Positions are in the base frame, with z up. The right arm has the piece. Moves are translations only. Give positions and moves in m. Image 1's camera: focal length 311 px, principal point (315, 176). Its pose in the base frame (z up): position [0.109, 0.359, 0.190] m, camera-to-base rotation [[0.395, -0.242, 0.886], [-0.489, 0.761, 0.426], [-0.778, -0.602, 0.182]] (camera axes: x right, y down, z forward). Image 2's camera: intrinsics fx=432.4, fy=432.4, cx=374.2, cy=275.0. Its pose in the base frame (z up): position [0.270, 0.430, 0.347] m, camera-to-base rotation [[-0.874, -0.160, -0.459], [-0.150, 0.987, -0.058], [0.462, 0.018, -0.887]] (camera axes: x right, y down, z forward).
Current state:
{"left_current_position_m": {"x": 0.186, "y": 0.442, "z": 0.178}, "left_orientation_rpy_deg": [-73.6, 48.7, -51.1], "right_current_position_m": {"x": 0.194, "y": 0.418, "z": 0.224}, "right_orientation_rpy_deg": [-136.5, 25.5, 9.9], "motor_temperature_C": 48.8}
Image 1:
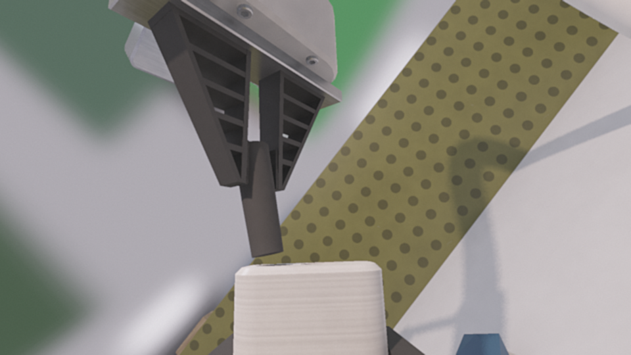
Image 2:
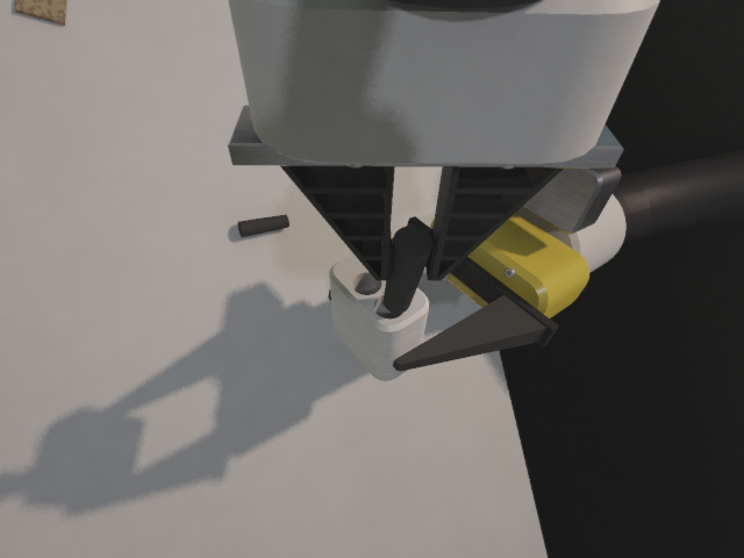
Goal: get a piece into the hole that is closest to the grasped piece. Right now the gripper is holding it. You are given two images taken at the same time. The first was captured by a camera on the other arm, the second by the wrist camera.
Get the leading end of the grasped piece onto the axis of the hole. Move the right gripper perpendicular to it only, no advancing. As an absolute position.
{"x": 0.196, "y": 0.418, "z": 0.223}
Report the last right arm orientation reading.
[-136.5, 25.5, 9.9]
